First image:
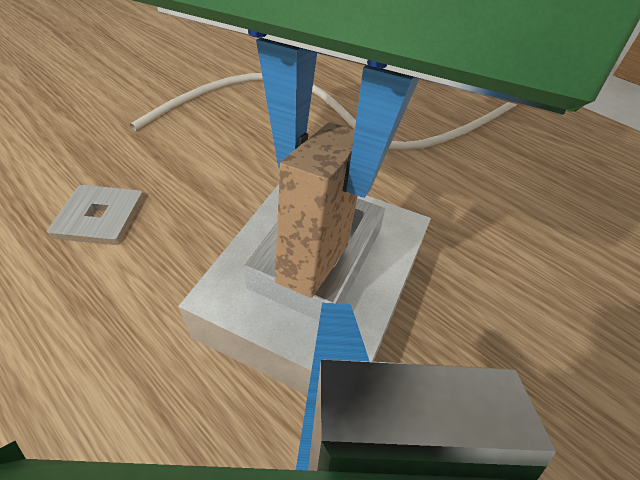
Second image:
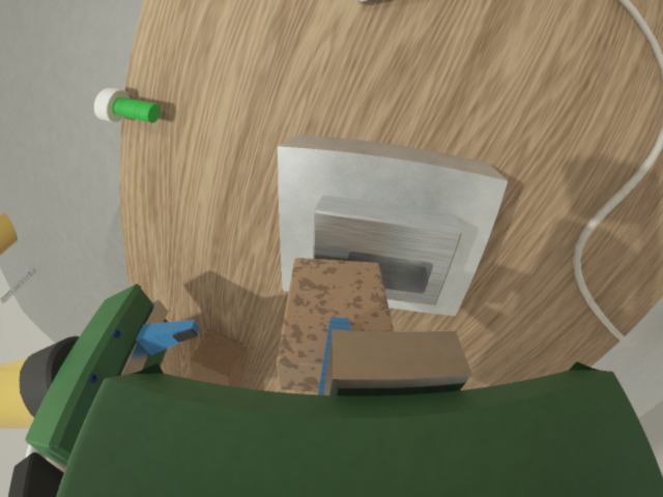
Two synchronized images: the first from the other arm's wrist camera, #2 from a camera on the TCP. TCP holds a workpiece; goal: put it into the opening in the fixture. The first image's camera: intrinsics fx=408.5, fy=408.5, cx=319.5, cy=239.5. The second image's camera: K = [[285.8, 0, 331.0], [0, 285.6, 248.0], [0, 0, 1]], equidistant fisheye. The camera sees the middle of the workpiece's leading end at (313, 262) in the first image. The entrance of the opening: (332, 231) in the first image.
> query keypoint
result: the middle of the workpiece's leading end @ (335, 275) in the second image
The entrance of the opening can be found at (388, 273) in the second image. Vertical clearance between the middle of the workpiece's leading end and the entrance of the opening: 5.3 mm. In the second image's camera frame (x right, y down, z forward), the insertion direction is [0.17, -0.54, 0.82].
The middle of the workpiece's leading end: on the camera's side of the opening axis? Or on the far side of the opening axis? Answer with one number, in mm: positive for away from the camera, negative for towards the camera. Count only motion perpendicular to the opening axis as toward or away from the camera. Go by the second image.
1.0
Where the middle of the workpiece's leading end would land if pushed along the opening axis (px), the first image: (313, 269)
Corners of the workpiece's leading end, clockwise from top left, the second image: (294, 257), (379, 262), (373, 291), (294, 287)
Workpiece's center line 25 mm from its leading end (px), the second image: (336, 314)
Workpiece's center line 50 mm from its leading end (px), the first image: (326, 159)
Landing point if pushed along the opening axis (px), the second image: (337, 268)
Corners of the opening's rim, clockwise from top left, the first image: (331, 199), (365, 212), (333, 269), (295, 253)
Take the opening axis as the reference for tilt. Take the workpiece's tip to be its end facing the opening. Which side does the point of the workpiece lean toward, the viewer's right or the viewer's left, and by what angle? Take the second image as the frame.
The viewer's left, 9.8°
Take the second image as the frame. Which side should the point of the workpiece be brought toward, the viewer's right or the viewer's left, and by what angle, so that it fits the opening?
The viewer's right, 9.8°
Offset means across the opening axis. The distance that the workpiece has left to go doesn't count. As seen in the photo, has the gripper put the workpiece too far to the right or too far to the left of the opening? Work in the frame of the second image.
It has put it too far to the left.
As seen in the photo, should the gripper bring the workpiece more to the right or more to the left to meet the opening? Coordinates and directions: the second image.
It should bring it more to the right.
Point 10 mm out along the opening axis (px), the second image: (388, 287)
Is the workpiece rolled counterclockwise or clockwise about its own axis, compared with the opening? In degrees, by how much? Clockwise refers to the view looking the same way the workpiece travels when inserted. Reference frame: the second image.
Clockwise, 0.9°
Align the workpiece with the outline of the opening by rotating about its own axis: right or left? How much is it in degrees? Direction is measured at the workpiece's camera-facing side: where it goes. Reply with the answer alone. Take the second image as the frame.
Left, 0.9°
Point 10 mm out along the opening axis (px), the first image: (333, 217)
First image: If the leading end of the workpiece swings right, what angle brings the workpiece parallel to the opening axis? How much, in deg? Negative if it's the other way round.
2.8
